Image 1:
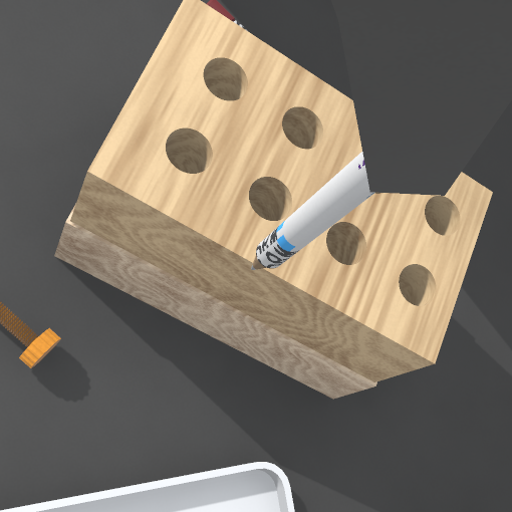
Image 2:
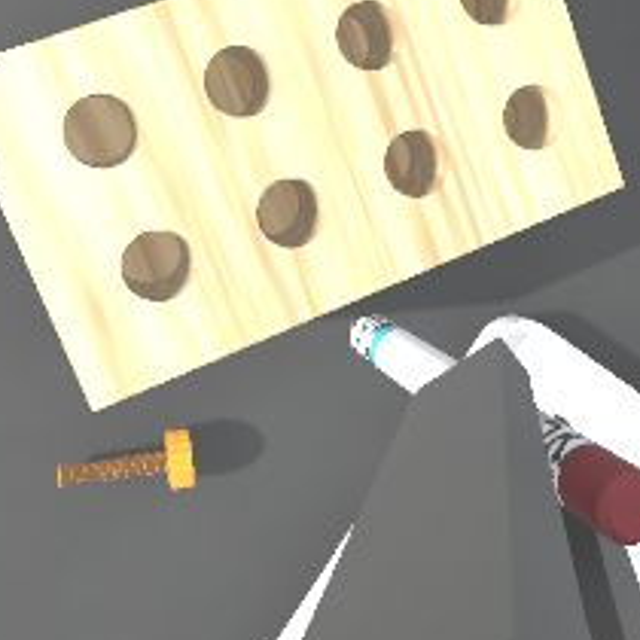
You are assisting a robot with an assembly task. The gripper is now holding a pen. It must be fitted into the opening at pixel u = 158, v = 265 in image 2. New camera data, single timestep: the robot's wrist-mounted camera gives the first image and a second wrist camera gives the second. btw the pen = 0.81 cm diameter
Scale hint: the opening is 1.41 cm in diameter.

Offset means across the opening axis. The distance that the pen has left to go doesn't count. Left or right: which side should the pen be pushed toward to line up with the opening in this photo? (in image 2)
left
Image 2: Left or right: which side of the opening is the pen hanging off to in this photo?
right
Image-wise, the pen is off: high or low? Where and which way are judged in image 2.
Low
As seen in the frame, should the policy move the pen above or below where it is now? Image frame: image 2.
Above
